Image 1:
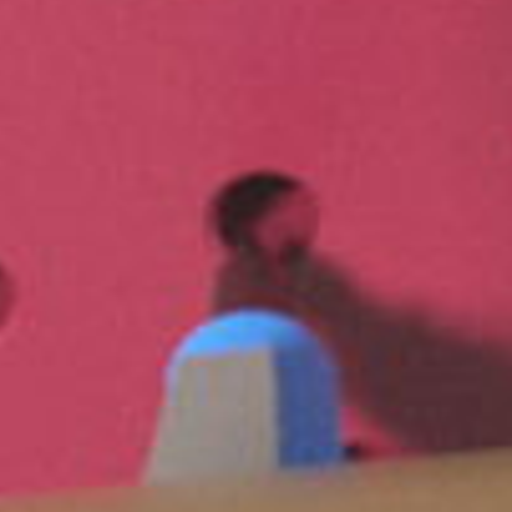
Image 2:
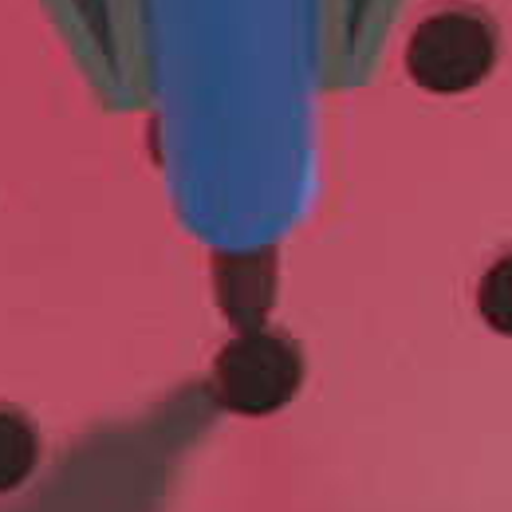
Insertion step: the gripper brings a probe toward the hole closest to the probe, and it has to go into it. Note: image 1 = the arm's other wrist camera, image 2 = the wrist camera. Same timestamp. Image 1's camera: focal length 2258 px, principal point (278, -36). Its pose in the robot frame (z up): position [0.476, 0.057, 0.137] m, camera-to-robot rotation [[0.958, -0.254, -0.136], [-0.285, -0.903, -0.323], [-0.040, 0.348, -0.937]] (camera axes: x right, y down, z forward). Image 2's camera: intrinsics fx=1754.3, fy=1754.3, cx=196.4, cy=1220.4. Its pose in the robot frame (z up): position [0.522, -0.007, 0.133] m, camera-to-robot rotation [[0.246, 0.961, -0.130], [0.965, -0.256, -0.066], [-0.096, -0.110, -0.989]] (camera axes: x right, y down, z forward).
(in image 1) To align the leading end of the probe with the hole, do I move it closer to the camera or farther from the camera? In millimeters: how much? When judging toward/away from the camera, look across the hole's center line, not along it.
Closer, 0.3 mm
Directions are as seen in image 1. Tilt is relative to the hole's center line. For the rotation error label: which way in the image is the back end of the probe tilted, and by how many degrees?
Right, 3.4°
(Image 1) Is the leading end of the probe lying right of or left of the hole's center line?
Left
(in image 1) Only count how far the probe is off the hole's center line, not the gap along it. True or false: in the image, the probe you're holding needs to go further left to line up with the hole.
False
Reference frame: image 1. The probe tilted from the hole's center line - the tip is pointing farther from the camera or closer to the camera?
Farther
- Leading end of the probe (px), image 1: (248, 238)
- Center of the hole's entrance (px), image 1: (266, 225)
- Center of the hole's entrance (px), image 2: (253, 369)
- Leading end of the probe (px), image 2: (249, 344)
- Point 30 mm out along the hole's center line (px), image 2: (213, 7)
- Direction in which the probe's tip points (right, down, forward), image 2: [0.06, 0.05, 1.00]
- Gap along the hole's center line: 1.2 mm
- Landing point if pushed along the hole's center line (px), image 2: (250, 355)
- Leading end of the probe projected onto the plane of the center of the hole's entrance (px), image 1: (249, 228)
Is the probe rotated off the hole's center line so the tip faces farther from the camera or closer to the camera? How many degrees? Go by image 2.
Farther, 3.8 deg
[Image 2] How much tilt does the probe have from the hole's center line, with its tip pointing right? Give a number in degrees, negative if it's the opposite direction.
-1.5
